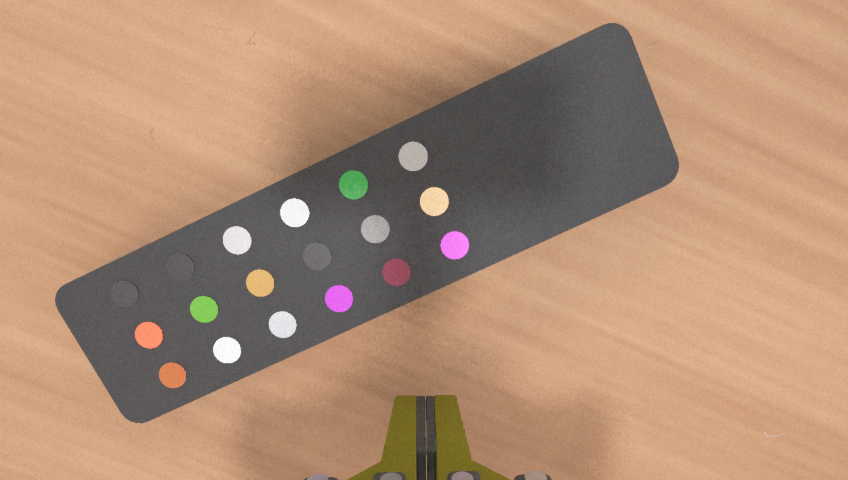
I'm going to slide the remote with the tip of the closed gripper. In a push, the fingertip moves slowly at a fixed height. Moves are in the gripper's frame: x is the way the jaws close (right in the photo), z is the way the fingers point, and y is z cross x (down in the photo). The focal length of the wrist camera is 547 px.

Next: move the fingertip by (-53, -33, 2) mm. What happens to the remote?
It slides, and turns clockwise by about 15° (seen from above).

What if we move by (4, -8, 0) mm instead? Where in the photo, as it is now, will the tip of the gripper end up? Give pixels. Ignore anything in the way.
(438, 383)
